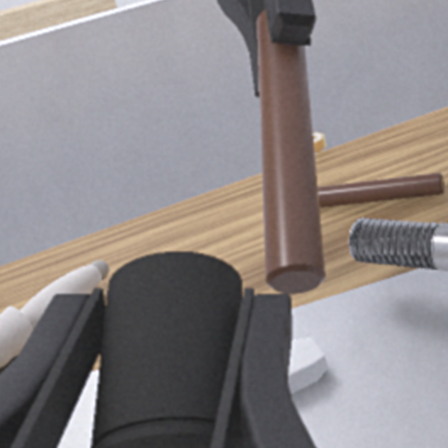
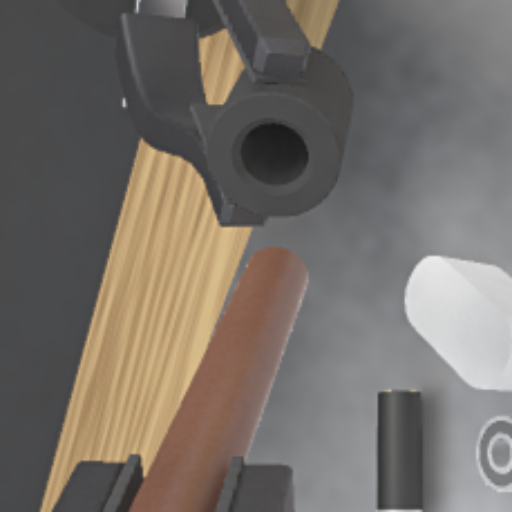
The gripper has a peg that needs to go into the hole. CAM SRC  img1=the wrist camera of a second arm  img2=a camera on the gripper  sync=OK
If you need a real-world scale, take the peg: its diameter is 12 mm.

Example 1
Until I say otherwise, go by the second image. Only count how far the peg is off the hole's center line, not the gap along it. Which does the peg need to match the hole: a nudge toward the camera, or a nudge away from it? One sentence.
It needs a nudge toward the camera.
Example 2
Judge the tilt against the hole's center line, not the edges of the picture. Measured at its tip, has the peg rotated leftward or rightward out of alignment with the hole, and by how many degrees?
Rightward, 3°
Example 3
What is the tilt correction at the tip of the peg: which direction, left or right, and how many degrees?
Left, 3°
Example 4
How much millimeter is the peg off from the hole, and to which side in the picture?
7.3 mm to the right
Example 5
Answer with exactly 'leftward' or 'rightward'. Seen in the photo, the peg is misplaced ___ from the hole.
rightward
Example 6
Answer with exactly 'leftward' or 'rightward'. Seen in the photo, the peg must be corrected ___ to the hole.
leftward
